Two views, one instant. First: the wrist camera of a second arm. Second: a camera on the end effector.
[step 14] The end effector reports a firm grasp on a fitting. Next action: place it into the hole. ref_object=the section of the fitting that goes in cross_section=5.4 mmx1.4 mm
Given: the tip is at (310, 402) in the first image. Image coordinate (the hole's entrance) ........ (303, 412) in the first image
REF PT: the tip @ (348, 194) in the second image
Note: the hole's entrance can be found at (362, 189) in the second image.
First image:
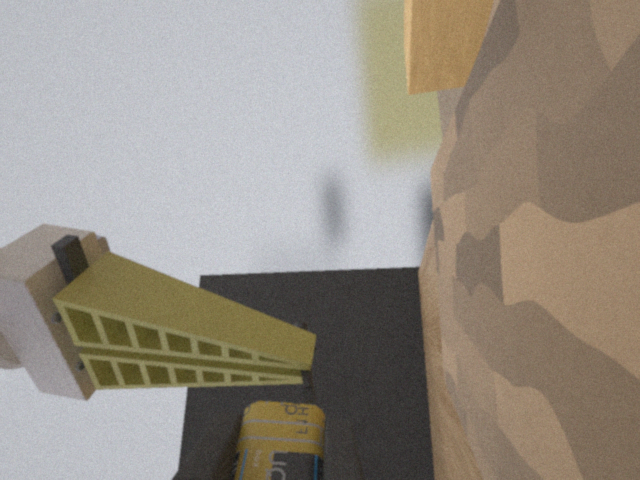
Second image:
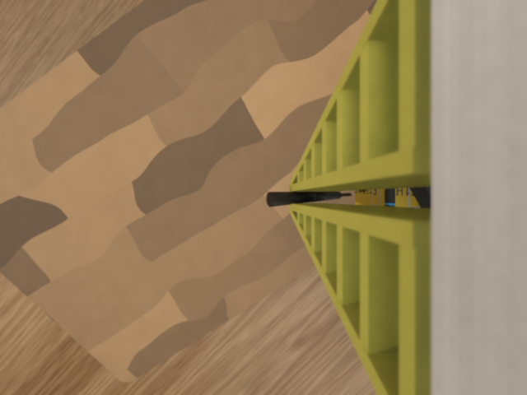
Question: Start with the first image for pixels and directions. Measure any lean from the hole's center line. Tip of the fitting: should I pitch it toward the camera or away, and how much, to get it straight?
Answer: Away, 3°

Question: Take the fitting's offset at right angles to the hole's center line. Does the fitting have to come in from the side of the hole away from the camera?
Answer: Yes

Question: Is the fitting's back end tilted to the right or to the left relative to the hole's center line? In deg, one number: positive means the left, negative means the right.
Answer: 10

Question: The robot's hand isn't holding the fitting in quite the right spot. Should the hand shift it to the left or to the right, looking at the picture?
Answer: It should shift it to the left.
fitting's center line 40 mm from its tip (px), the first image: (301, 331)
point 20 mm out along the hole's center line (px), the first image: (306, 369)
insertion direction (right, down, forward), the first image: [-0.04, 0.55, -0.84]
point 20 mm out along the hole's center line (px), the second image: (325, 189)
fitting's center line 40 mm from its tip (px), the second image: (277, 198)
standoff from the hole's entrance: 0.0060 m
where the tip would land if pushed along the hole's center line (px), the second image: (359, 194)
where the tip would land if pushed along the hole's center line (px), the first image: (309, 415)

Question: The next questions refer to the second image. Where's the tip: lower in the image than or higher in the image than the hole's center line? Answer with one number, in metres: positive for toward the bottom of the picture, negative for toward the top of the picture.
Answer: 0.0023

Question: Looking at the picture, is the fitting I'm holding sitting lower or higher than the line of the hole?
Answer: lower

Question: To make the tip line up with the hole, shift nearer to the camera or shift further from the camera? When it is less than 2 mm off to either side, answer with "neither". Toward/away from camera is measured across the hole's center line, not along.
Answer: nearer
